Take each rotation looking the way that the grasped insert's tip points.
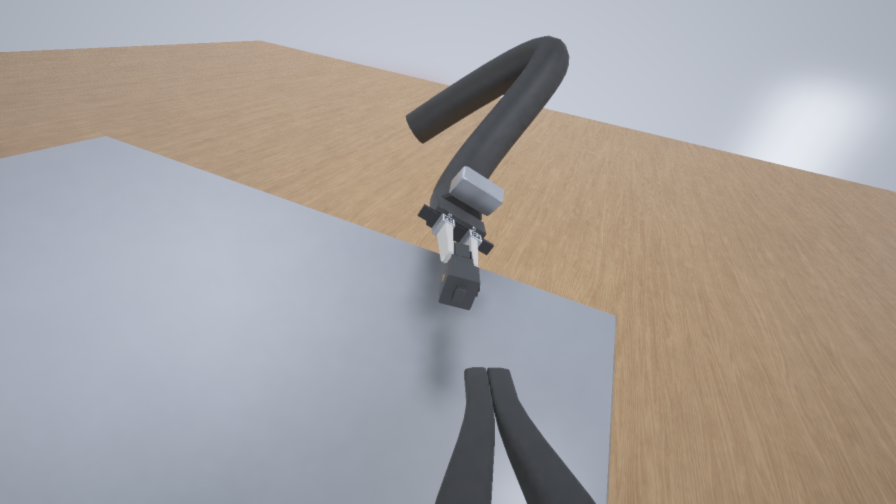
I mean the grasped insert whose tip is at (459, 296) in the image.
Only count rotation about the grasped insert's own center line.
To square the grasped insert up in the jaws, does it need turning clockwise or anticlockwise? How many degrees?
16.3° anticlockwise

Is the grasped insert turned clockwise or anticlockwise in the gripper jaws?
clockwise
